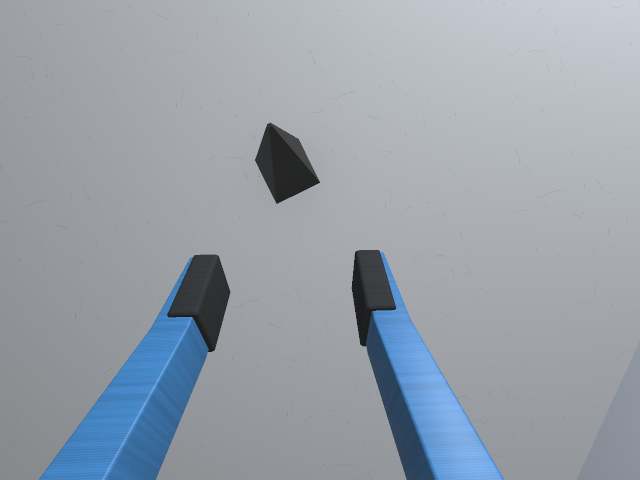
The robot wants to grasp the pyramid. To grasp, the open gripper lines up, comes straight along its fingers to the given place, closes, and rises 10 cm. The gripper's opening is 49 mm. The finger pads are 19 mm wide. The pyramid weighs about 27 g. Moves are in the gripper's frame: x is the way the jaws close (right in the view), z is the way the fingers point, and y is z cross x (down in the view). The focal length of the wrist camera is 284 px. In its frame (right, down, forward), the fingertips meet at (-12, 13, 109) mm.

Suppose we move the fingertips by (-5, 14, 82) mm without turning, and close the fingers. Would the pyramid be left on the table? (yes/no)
yes

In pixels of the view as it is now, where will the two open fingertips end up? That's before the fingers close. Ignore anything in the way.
(250, 195) and (327, 193)

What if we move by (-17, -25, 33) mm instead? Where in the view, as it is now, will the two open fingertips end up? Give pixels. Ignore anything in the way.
(187, 175) and (306, 172)
